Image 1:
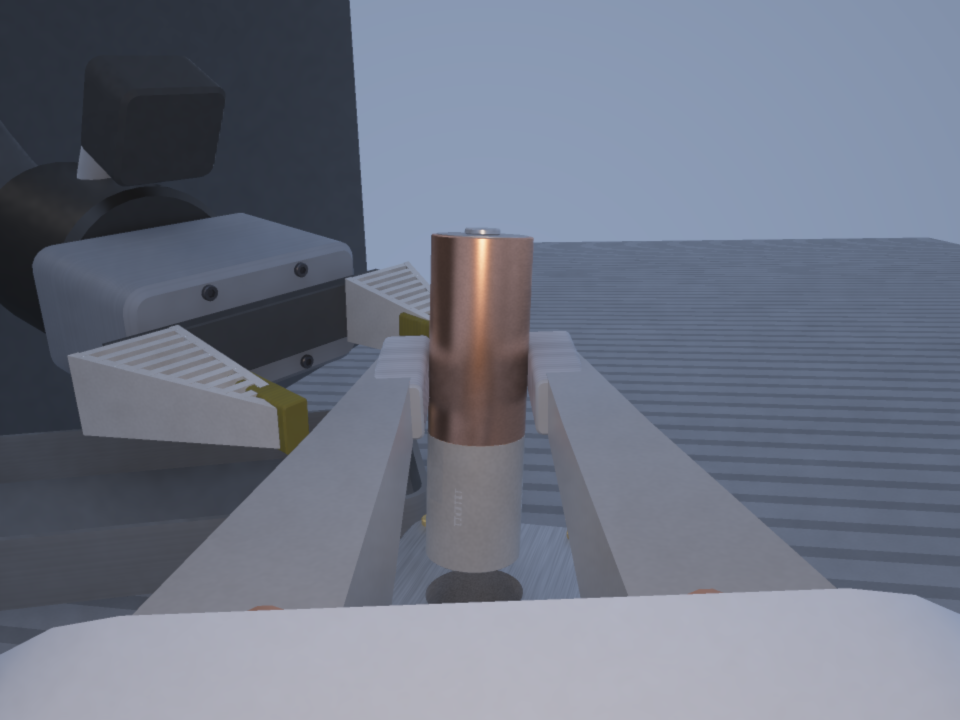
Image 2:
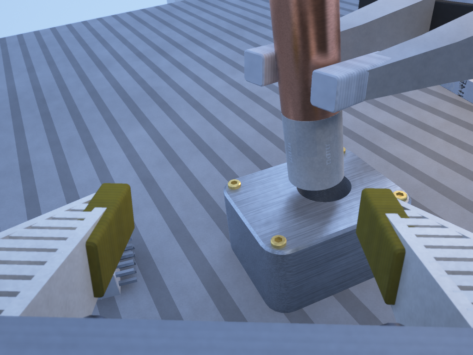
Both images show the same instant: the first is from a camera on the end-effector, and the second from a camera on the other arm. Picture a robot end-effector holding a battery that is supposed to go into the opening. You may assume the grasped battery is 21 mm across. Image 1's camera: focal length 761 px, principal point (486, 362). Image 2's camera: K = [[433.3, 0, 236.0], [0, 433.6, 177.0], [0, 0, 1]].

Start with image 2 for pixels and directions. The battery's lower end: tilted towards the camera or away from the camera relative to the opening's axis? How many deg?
1.1° towards
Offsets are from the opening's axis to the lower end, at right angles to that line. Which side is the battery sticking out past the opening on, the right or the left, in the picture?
left
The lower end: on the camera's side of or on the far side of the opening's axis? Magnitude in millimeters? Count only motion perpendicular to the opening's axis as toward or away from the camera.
4 mm to the camera's side
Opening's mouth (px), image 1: (474, 591)
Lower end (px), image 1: (472, 551)
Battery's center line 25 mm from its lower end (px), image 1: (476, 444)
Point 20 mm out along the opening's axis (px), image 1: (471, 507)
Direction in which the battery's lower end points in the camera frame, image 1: [-0.03, 0.98, 0.21]
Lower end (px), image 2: (315, 175)
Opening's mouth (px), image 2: (323, 185)
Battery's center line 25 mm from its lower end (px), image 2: (311, 115)
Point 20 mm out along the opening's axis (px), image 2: (324, 141)
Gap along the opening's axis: 7 mm
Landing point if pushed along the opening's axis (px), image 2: (315, 190)
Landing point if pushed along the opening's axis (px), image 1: (473, 580)
